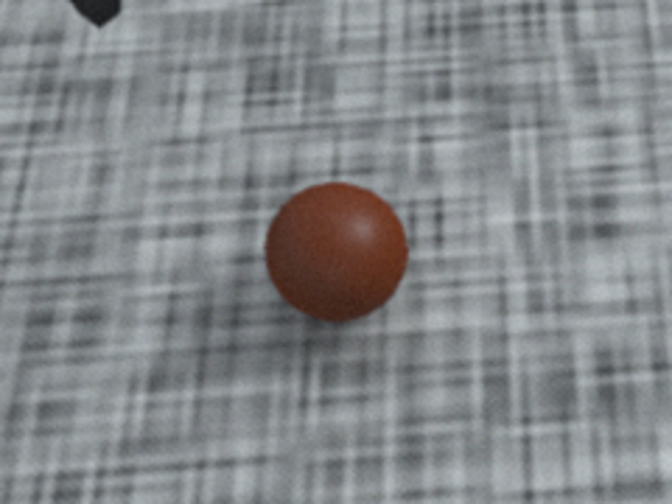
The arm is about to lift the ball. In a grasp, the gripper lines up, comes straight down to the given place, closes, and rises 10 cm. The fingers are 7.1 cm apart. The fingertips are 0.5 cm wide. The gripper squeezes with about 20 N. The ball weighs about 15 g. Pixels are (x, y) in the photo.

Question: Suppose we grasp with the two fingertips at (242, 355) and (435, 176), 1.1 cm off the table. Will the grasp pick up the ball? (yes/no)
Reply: yes
